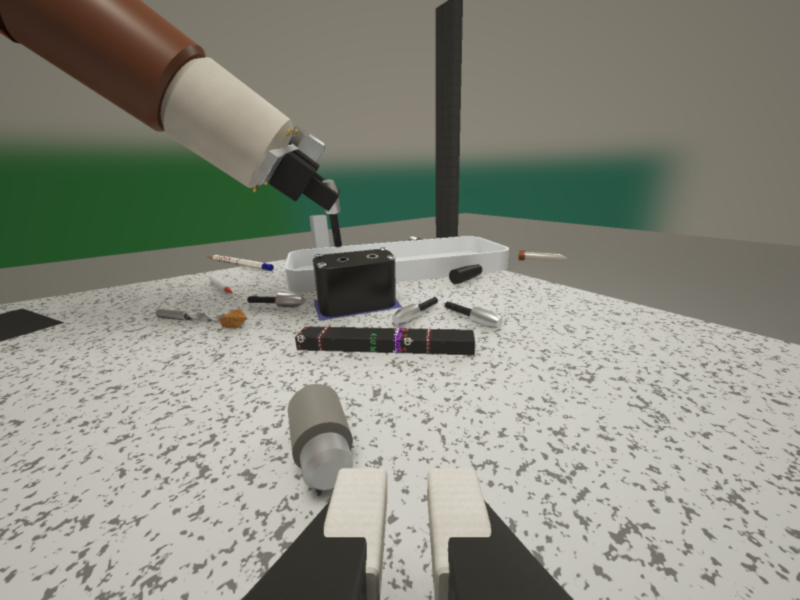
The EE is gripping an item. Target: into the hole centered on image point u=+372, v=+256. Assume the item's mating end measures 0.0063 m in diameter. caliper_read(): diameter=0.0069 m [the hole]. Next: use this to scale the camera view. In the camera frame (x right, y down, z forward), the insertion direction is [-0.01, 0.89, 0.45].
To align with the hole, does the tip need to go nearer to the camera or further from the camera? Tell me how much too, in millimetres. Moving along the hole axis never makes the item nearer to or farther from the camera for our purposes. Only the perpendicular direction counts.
Hard to tell from this view: probably between 8.0 mm nearer and 3.0 mm further. A closer look or another angle would help.
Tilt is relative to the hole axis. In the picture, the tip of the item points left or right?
right
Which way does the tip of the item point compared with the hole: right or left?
Right
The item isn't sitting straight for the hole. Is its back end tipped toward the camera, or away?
Toward
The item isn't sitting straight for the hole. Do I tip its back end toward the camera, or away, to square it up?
Away
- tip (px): x=338, y=246
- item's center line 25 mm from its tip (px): x=333, y=217
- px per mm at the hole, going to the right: 1.2
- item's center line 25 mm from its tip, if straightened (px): x=335, y=216
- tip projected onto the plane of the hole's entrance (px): x=339, y=258
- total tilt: 9°
